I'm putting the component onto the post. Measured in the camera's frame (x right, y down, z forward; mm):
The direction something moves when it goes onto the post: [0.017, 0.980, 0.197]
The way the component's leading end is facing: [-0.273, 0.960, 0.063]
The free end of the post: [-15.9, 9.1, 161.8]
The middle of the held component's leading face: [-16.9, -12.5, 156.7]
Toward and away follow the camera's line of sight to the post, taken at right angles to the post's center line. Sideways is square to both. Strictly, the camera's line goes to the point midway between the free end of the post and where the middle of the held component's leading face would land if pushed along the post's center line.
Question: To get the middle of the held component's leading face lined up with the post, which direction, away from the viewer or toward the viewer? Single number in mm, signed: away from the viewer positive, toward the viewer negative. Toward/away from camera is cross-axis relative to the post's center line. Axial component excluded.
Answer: 0.7
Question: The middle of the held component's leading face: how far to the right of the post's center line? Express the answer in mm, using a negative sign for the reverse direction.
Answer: -0.6
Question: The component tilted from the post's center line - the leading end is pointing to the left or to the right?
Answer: Left
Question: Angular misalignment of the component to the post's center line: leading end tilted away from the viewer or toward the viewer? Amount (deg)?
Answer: Toward, 5.7°
